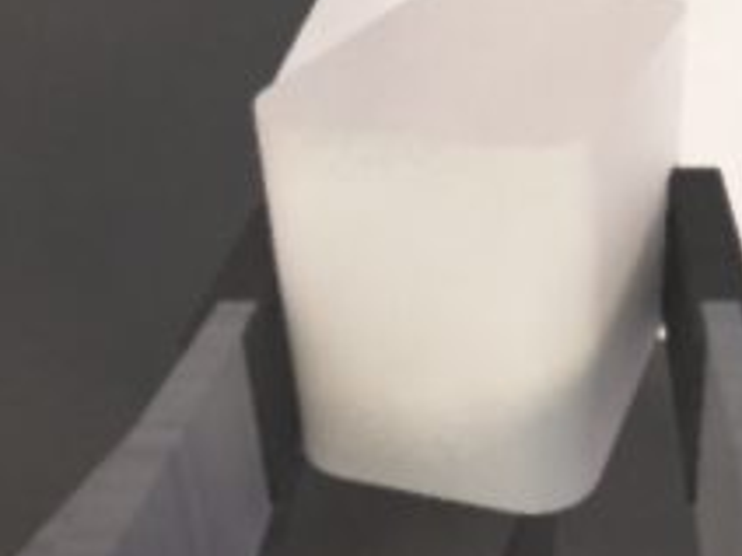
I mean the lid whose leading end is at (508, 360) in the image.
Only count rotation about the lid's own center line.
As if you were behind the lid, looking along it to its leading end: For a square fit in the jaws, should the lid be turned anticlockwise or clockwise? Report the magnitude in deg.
Anticlockwise, 16 degrees
